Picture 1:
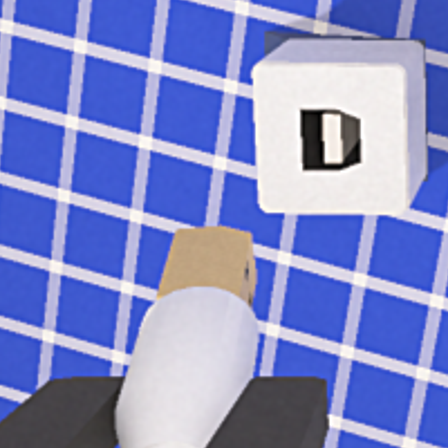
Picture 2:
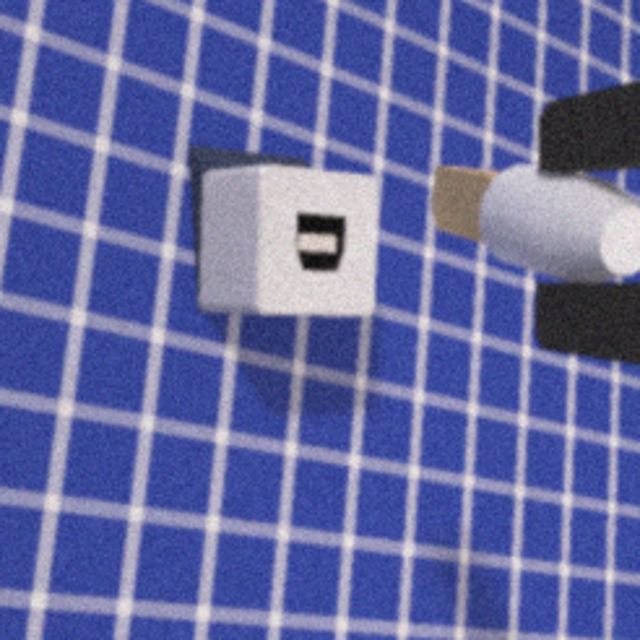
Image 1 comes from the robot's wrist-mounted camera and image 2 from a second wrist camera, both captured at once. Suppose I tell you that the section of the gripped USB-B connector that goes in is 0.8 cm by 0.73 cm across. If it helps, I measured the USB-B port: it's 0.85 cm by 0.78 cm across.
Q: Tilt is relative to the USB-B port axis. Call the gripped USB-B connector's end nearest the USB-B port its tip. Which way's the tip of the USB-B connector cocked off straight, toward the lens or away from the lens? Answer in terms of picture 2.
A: Away
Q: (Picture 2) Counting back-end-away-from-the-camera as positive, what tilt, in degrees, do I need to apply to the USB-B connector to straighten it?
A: 13.0 degrees
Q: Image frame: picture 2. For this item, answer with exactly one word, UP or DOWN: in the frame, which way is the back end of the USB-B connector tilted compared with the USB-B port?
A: DOWN
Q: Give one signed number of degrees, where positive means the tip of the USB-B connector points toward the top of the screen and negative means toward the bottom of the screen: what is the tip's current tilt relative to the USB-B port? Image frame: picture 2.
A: 9.5
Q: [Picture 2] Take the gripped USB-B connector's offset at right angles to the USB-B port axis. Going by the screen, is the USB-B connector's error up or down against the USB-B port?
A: The error is up on the screen.
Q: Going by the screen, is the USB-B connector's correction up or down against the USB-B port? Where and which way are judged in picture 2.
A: The correction is down on the screen.
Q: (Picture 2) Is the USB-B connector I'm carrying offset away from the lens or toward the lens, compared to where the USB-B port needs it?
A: It's offset toward the lens.
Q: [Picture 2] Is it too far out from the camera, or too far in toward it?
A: Too far in toward the camera, 2.9 mm.
